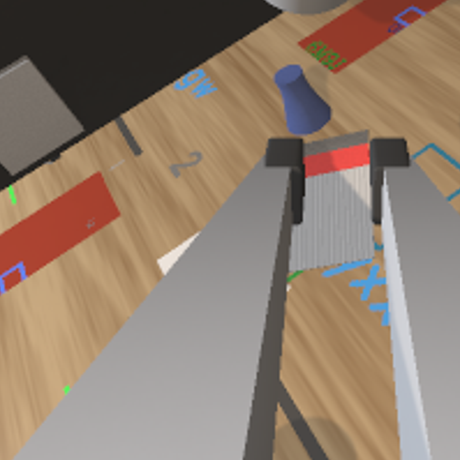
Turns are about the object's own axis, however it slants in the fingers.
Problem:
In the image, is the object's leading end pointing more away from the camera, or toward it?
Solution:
Away
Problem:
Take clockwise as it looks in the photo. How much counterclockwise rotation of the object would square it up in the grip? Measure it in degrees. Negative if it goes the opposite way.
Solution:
-19
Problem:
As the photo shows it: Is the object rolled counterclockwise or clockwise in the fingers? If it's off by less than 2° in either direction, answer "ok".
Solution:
Counterclockwise
